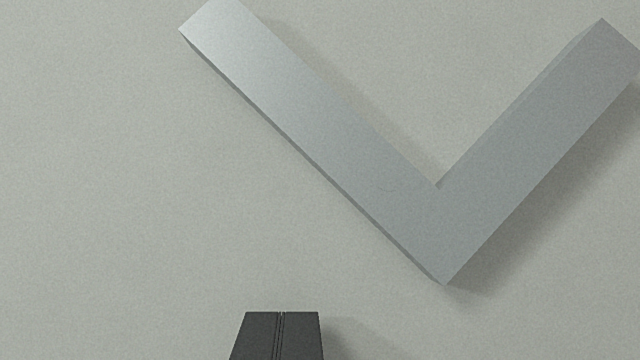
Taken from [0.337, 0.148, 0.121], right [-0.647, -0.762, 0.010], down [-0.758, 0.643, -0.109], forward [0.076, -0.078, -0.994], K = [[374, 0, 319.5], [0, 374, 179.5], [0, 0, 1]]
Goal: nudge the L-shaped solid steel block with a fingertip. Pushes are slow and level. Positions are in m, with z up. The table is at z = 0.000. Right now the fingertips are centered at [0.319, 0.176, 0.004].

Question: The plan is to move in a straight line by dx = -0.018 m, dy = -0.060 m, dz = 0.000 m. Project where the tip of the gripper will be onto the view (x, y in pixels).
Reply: [468, 243]

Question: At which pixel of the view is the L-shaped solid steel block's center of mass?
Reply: [412, 132]

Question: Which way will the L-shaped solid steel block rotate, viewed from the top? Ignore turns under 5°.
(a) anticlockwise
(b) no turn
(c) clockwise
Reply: a
